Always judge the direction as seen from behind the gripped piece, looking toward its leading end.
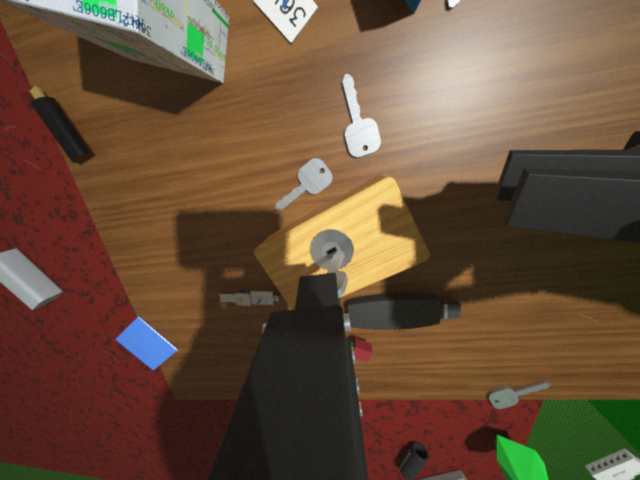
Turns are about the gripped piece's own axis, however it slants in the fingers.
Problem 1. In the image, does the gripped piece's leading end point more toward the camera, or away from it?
Away
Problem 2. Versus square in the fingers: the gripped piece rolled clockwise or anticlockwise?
Anticlockwise
